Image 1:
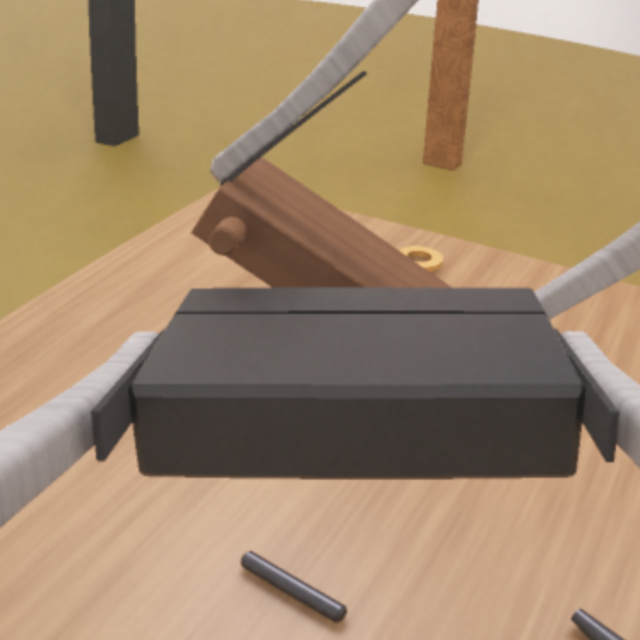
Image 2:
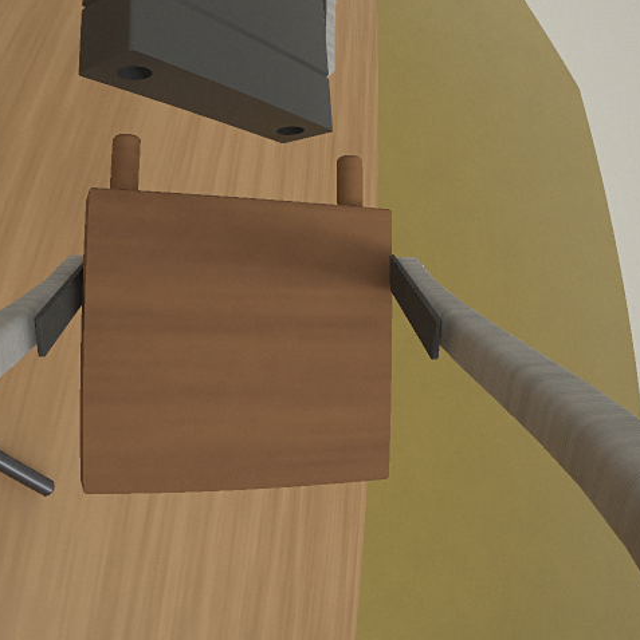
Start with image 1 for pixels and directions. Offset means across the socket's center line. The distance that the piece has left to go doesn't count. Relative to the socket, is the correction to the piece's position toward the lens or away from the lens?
Toward the lens
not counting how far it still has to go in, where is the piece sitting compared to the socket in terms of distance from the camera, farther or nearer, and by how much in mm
farther, 0.8 mm
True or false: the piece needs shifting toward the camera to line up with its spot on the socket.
True
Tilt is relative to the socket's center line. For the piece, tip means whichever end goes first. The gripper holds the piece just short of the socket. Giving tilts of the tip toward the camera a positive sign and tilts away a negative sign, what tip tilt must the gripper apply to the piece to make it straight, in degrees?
-3°
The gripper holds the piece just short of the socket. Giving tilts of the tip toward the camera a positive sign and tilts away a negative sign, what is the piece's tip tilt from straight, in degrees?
+3°
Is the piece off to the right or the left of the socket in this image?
The left
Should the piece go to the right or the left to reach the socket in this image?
The right
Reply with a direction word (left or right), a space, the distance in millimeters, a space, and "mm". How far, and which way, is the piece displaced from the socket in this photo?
left 6.3 mm
